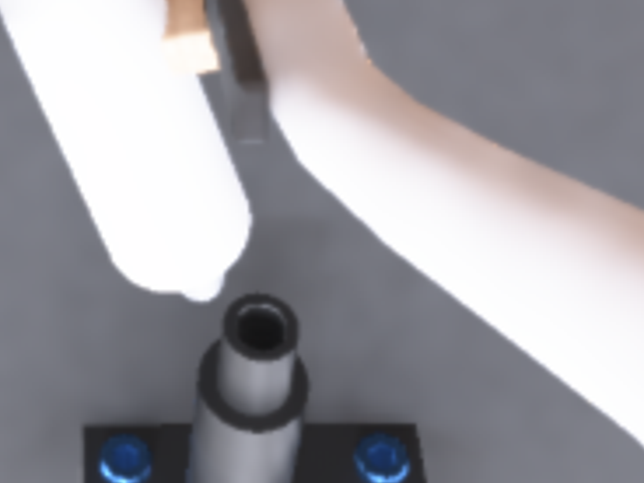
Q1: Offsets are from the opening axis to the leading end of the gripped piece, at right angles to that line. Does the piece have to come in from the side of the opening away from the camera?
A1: No
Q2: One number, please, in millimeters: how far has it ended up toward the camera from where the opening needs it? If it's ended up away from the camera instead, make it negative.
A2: +4.3 mm
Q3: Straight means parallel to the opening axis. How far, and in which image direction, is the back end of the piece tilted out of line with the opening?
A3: 15.8° to the left
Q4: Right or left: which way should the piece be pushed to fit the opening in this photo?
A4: It should be pushed to the right.
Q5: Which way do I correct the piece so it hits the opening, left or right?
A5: right
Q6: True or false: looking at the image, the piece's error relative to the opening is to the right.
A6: False
